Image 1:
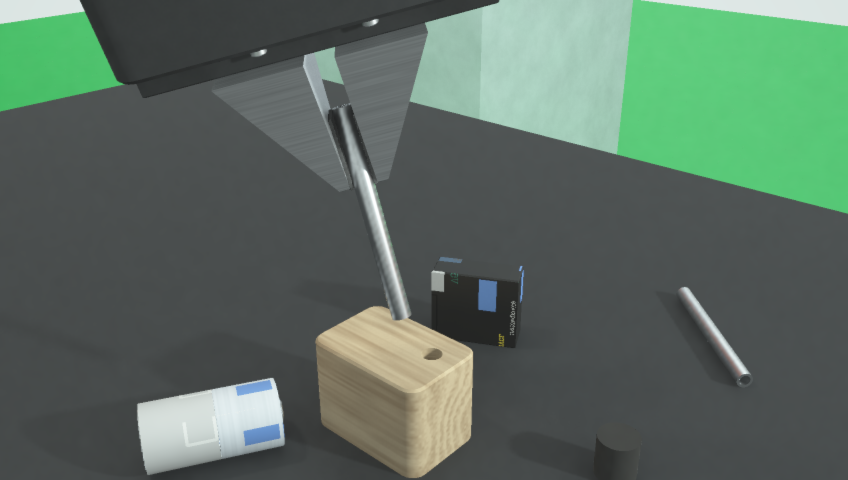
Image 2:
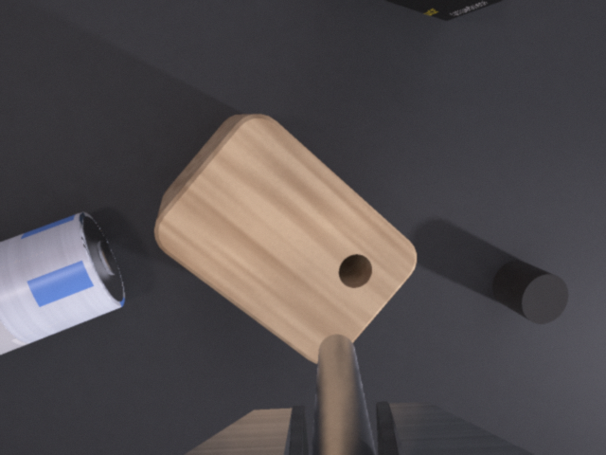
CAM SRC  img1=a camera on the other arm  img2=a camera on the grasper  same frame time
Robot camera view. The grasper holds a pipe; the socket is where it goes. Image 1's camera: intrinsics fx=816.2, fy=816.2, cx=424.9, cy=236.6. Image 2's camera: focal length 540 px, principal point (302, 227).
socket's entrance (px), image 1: (431, 353)
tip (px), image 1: (401, 316)
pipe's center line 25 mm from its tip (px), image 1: (382, 249)
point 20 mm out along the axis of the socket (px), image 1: (431, 307)
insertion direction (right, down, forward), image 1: [0.00, 0.90, 0.43]
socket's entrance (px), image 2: (355, 271)
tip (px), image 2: (336, 352)
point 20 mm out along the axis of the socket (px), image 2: (386, 299)
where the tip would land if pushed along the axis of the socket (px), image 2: (311, 312)
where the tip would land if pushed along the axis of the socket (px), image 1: (402, 368)
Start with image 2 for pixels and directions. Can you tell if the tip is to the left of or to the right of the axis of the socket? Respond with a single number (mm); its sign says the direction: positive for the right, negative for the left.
-10.4
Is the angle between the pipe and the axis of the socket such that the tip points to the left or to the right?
right
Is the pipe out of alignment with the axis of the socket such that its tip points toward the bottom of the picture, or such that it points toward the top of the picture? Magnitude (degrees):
10° down
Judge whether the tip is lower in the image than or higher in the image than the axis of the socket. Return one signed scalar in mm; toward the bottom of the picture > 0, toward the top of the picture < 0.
9.3
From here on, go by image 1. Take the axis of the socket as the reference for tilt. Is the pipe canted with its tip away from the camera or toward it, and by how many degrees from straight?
Tip toward the camera, 11°
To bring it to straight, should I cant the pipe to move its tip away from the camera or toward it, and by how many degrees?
Tip away from the camera, 11°
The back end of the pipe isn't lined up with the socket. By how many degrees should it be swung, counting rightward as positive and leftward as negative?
+14°
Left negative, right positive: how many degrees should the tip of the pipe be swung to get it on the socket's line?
-14°
